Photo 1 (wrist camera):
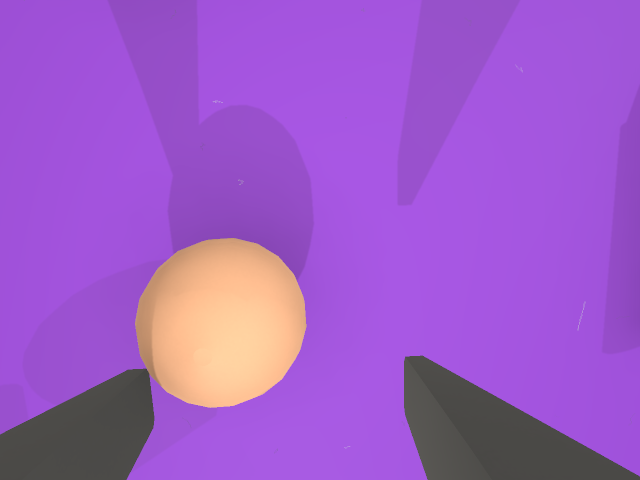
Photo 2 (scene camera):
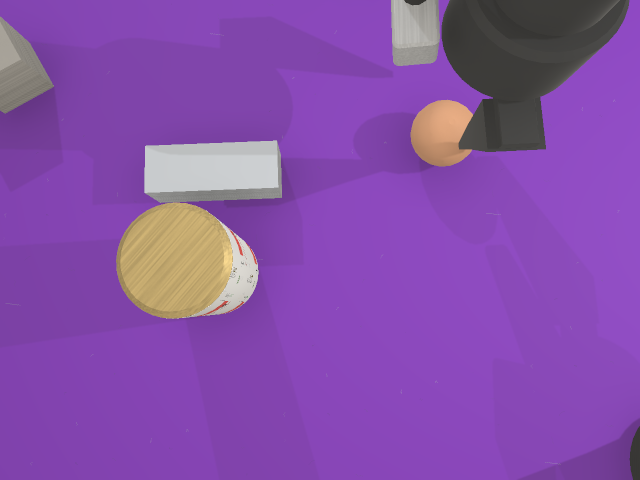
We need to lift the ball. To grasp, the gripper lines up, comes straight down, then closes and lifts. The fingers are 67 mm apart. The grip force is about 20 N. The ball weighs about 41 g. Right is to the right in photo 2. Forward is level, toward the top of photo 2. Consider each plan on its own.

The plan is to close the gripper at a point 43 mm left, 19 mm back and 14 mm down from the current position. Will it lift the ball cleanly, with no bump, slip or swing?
No.

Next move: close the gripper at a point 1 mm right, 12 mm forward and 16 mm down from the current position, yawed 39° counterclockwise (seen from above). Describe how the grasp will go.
A finger catches its edge, and pushes it aside.

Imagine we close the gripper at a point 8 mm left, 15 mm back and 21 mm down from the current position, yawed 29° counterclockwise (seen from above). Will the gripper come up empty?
No.
